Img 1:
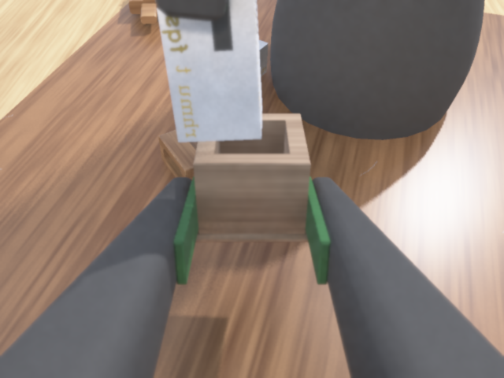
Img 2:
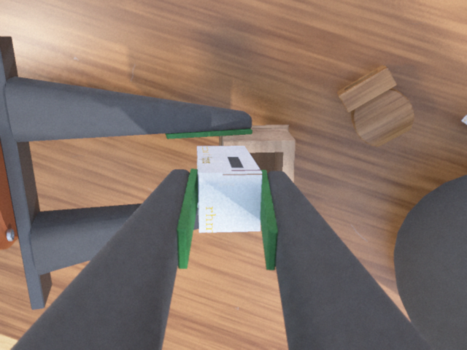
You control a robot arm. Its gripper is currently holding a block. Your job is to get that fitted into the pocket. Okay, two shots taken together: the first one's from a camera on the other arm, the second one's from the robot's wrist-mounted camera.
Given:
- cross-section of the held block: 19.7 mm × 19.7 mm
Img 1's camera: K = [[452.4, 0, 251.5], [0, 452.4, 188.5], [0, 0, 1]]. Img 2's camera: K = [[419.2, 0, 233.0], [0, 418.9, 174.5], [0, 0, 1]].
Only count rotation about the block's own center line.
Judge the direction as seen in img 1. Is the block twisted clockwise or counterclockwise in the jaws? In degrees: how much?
0°
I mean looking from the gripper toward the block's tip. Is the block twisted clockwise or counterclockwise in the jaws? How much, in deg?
0°
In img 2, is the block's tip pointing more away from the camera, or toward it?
Away
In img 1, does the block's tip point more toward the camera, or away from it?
Away
